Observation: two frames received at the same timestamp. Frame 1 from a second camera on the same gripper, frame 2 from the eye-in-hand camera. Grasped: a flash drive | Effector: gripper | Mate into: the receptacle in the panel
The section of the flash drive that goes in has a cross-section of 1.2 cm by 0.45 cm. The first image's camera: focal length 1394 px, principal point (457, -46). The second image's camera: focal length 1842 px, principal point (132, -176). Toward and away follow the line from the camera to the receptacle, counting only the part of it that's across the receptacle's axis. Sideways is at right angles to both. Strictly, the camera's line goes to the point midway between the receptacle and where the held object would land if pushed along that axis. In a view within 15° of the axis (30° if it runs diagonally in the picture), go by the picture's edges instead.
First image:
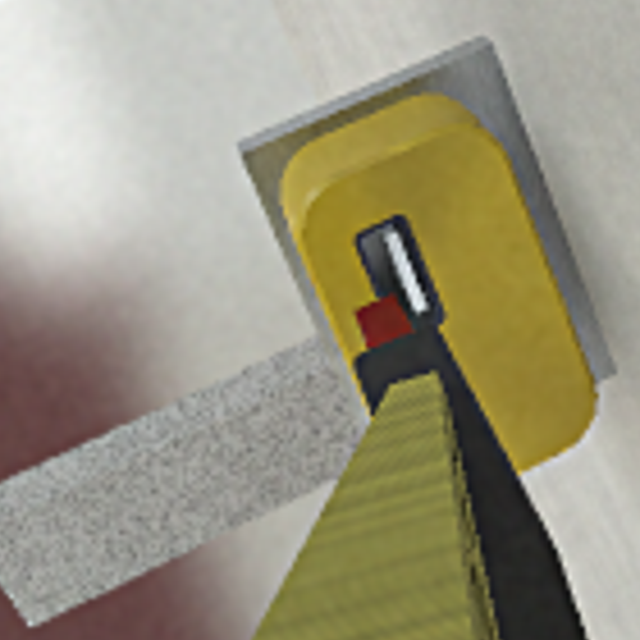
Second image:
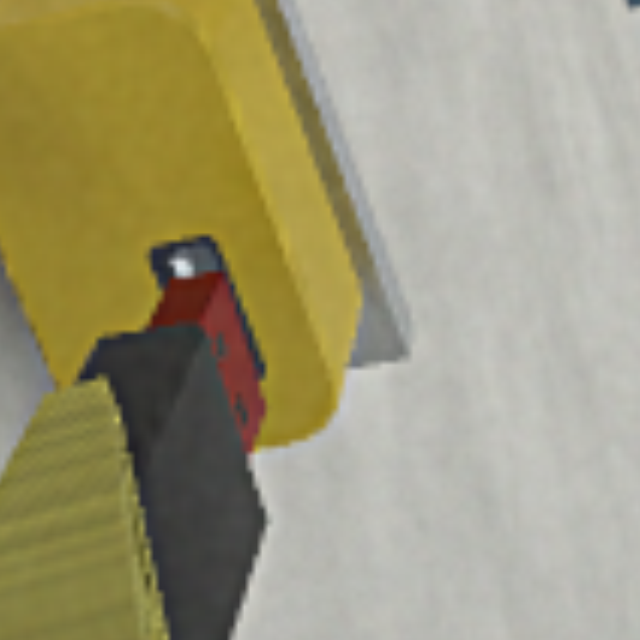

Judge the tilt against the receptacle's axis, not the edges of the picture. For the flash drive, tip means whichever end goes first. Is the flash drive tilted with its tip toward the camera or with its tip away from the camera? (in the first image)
It's tilted 3.2° with its tip toward the camera.
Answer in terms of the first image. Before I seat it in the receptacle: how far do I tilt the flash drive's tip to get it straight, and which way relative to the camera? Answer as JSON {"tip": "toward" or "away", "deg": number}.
{"tip": "away", "deg": 3.2}
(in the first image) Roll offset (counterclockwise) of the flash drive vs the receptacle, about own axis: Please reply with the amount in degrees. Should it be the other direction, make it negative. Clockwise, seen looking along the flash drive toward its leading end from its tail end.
-2.3
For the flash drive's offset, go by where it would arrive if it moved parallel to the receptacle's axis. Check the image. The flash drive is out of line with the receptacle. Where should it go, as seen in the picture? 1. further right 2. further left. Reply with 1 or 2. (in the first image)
1
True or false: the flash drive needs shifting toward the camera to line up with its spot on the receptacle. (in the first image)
True
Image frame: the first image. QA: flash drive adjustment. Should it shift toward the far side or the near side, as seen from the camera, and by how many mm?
Near side, 2 mm
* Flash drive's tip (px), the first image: (391, 351)
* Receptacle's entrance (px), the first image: (400, 278)
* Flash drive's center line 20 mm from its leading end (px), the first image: (440, 457)
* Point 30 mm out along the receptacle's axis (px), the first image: (469, 406)
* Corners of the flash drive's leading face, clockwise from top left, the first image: (352, 309), (394, 291), (430, 391), (389, 409)
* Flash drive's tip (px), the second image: (218, 343)
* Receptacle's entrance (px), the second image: (207, 313)
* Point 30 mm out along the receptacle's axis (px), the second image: (117, 555)
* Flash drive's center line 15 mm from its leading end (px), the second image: (172, 454)
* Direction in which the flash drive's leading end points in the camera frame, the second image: [0.26, -0.24, 0.94]
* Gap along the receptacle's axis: 10 mm
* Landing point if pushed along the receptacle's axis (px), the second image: (241, 278)
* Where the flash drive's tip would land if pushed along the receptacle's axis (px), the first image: (374, 313)
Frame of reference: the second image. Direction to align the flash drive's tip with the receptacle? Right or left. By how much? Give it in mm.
2 mm left
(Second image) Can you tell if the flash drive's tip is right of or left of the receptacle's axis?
Right
